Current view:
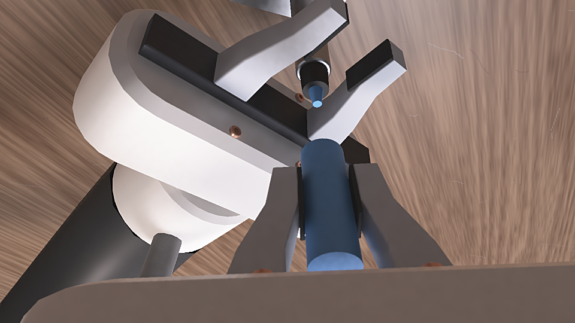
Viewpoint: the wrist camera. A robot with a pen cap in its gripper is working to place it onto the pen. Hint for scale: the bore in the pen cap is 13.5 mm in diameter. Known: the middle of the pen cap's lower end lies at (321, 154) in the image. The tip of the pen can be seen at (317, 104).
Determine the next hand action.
Tilt the pen cap's rear end 13° to the far side, pivoting on its leading end. Then push it straight on.
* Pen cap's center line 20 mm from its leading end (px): (326, 194)
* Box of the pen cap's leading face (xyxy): [300, 137, 343, 170]
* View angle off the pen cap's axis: 40°
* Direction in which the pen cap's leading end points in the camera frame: [-0.02, -0.65, 0.76]
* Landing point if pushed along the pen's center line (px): (316, 104)
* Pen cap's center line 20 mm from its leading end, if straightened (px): (327, 202)
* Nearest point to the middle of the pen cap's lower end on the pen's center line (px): (323, 154)
